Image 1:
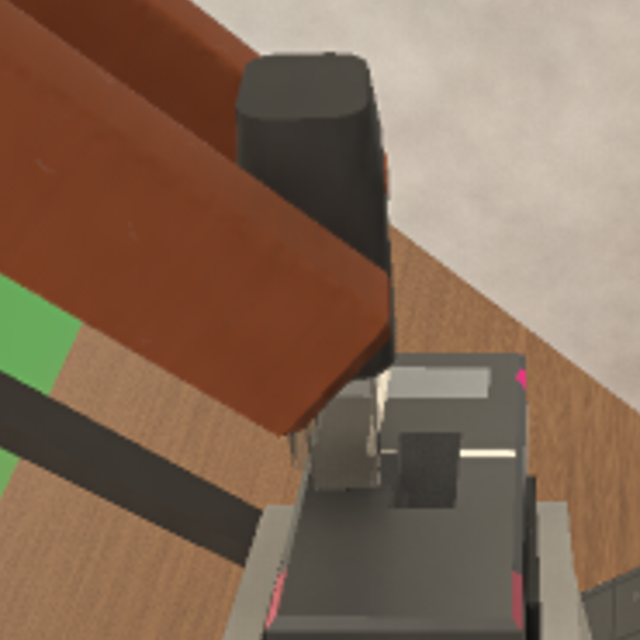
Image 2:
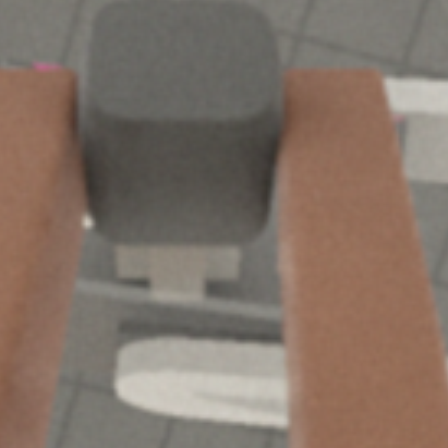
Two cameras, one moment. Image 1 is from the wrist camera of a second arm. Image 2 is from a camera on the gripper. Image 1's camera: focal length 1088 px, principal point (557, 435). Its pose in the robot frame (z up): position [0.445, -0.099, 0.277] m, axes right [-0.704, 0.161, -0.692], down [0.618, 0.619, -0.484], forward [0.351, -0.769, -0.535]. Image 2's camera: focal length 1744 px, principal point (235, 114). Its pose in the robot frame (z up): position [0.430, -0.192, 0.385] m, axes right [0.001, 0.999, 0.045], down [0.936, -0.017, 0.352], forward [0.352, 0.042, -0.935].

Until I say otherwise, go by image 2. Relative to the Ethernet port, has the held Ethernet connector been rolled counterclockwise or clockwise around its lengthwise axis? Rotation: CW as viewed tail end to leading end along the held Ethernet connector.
counterclockwise
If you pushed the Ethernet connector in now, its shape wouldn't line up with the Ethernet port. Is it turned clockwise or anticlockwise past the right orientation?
It's turned anticlockwise past it.
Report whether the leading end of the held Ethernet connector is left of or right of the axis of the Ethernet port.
left
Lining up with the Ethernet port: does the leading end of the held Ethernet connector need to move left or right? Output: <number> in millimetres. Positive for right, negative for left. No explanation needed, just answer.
0.6
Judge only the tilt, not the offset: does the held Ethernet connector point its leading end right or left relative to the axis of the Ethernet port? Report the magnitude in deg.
right, 3°
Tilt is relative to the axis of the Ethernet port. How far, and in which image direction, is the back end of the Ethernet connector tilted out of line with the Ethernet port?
3° to the left
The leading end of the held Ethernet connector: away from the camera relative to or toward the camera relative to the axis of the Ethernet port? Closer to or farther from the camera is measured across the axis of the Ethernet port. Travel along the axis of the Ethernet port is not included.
toward
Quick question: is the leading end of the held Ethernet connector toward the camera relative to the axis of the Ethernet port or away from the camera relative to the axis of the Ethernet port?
toward
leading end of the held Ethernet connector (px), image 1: (348, 454)
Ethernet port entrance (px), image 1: (426, 468)
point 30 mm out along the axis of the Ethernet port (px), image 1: (405, 222)
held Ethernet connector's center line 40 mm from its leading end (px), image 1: (305, 86)
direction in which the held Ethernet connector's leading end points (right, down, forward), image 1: [-0.03, 0.78, 0.63]
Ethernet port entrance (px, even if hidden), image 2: (195, 177)
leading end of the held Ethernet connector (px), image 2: (178, 248)
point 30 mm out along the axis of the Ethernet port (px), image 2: (215, 43)
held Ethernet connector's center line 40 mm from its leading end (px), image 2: (181, 59)
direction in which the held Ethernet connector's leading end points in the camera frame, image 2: [-0.04, 0.43, 0.90]
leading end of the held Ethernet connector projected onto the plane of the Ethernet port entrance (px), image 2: (177, 252)
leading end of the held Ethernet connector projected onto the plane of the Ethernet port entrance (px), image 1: (349, 463)
